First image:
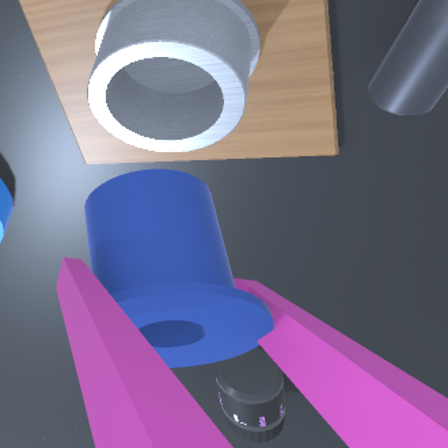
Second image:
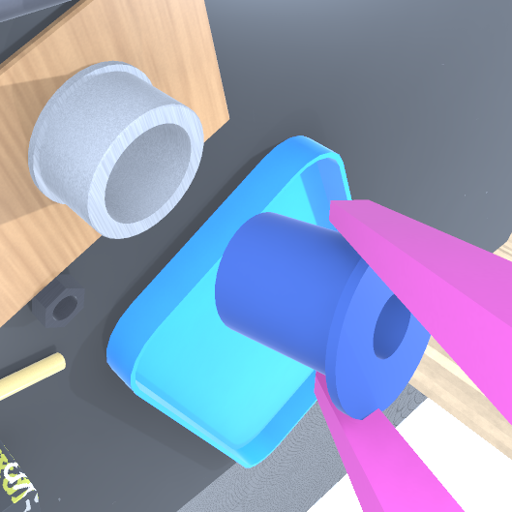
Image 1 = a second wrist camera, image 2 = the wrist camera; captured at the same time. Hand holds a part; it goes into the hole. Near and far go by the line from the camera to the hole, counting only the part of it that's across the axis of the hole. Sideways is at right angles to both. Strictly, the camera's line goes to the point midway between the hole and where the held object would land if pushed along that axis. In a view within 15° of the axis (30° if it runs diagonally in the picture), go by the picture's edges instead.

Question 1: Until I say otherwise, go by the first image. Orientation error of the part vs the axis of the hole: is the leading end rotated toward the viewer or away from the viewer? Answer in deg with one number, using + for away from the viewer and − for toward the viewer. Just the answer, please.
-4
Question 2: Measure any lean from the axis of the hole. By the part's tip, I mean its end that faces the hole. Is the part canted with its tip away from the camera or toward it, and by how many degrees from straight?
Tip toward the camera, 4°
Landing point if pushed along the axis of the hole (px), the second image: x=133, y=179
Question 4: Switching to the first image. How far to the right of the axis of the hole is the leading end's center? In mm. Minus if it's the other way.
1.5
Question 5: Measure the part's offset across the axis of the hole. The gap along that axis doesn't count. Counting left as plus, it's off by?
-1.5 mm
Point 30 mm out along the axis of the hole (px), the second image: x=231, y=235
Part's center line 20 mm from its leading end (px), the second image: x=336, y=303
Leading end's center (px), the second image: x=256, y=272
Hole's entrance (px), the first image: x=162, y=101
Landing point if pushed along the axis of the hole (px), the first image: x=171, y=86
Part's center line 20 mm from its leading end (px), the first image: x=160, y=282
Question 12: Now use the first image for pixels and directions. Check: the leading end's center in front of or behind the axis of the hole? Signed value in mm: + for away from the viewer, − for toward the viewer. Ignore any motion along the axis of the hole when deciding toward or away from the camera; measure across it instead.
-5.7
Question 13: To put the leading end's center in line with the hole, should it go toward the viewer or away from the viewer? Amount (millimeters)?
5.7 mm away
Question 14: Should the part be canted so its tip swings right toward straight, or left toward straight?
Right
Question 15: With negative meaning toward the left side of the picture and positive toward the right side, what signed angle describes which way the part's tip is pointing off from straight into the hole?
-18°
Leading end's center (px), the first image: x=146, y=205
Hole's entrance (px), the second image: x=149, y=175
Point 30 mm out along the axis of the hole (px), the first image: x=144, y=179
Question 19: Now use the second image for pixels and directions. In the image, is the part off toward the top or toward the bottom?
Bottom
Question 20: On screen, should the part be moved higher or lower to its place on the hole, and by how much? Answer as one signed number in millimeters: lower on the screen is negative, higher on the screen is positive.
+3.5 mm
